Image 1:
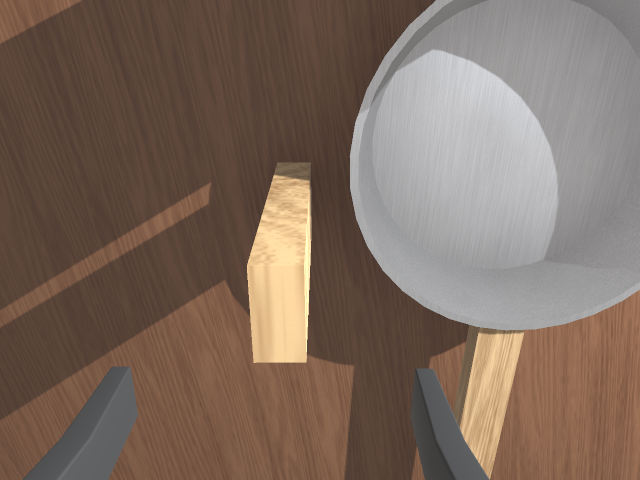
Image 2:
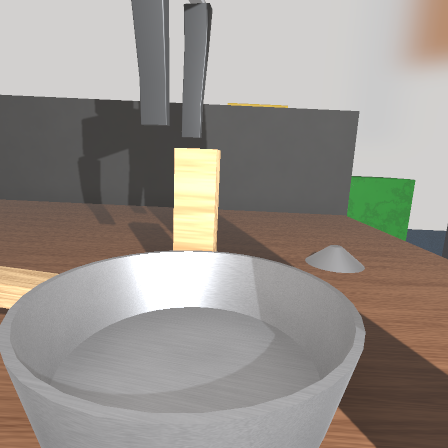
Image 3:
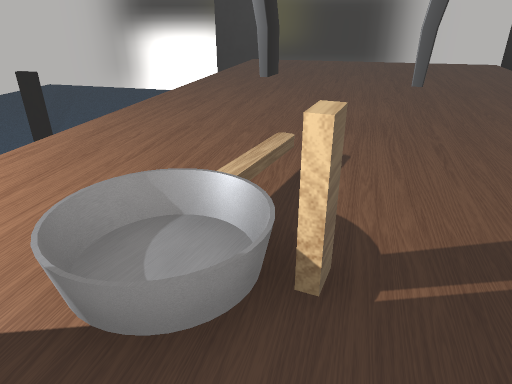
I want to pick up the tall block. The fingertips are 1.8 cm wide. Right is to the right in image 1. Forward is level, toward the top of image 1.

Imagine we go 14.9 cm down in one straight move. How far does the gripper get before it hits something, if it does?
About 8.9 cm
